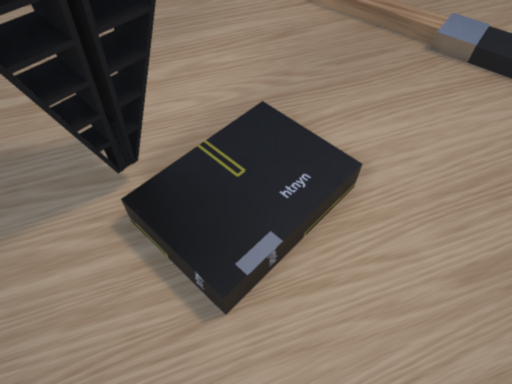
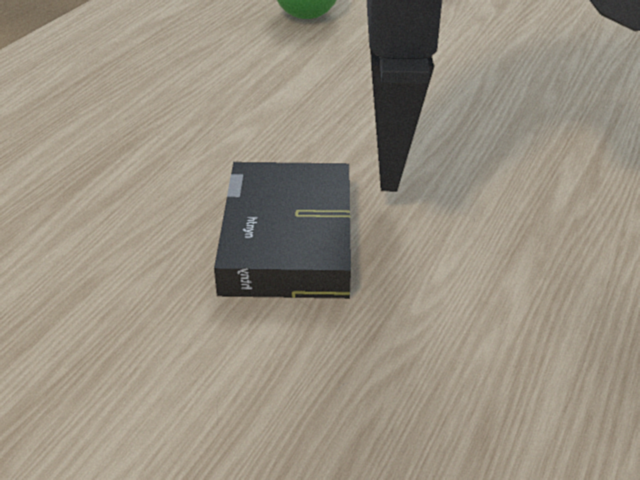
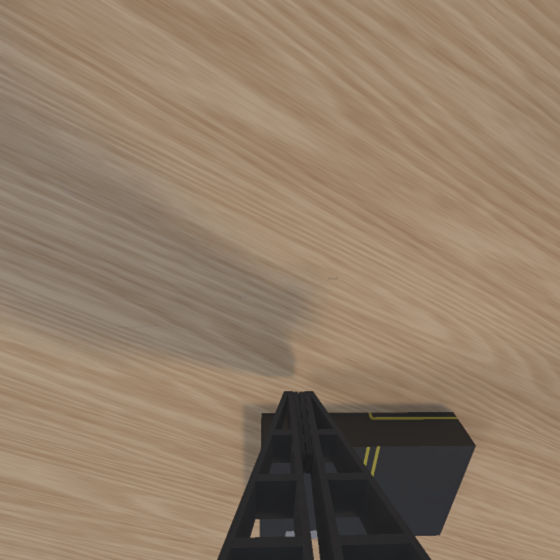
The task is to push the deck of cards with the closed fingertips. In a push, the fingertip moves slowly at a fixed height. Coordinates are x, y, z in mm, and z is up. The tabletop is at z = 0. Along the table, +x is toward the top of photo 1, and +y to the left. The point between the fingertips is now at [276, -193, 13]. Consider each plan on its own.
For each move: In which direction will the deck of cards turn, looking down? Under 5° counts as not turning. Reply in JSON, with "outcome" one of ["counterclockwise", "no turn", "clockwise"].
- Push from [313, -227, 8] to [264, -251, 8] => {"outcome": "no turn"}
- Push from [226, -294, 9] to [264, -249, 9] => {"outcome": "no turn"}
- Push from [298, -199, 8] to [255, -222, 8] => {"outcome": "counterclockwise"}
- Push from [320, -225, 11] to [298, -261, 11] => {"outcome": "clockwise"}
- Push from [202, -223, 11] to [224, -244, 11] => {"outcome": "counterclockwise"}
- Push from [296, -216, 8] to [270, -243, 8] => {"outcome": "no turn"}
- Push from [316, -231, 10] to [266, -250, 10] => {"outcome": "no turn"}
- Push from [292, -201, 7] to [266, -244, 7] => {"outcome": "no turn"}
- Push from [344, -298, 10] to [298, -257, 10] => {"outcome": "counterclockwise"}
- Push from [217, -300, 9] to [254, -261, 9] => {"outcome": "no turn"}
